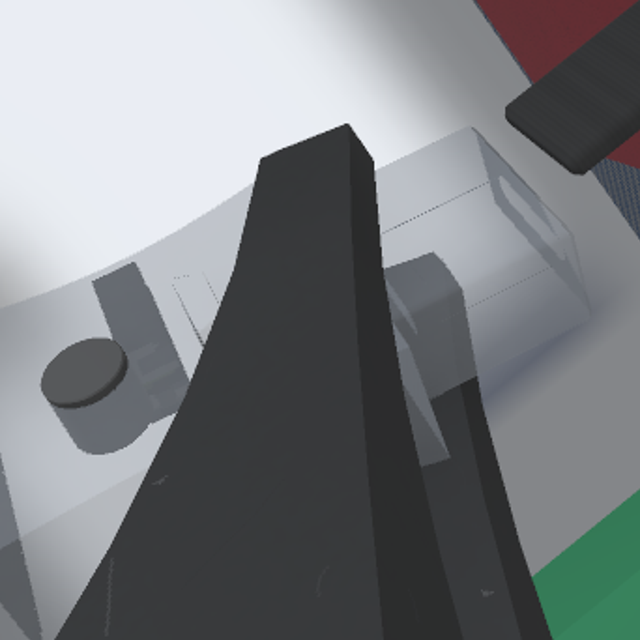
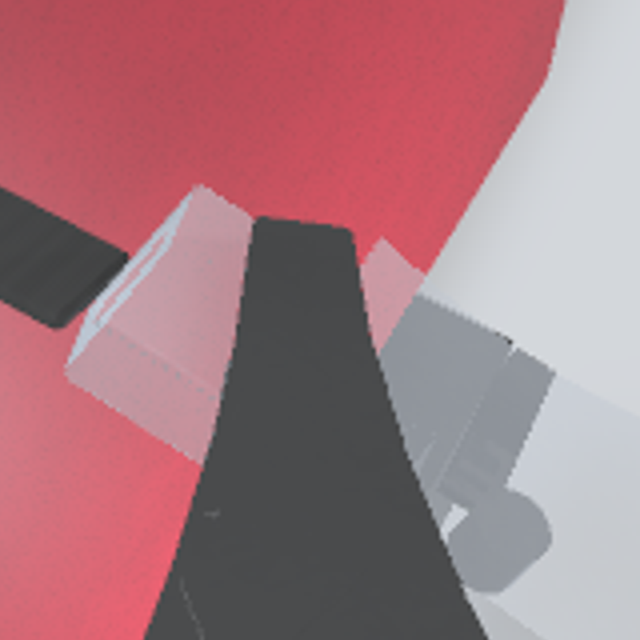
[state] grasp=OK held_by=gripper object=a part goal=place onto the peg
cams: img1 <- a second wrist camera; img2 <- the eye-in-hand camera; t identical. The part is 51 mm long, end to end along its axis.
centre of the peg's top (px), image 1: (537, 144)
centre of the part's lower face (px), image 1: (530, 216)
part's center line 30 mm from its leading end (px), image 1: (97, 430)
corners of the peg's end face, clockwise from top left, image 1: (503, 114), (569, 166), (574, 175), (508, 123)
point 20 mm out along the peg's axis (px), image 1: (285, 346)
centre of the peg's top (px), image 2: (97, 293)
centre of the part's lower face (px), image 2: (131, 276)
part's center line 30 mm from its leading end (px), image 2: (530, 533)
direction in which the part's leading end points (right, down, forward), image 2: [-0.84, -0.54, 0.03]
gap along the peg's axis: 2.9 mm
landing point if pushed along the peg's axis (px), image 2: (94, 256)
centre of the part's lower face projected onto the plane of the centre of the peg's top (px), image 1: (565, 188)
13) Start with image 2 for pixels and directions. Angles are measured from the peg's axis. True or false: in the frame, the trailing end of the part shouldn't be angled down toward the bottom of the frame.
True
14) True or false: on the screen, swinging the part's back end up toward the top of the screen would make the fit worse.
False
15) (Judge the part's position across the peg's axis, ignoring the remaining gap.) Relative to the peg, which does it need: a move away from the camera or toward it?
away
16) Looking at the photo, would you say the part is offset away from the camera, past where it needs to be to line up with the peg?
No
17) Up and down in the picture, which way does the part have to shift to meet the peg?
Down
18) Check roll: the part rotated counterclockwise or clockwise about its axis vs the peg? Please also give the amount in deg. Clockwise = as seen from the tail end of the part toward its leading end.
counterclockwise, 0.7 degrees
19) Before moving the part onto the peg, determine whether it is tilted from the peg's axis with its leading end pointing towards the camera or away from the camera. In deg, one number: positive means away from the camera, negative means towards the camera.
-12.4
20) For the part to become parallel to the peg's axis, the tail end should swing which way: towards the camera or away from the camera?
towards
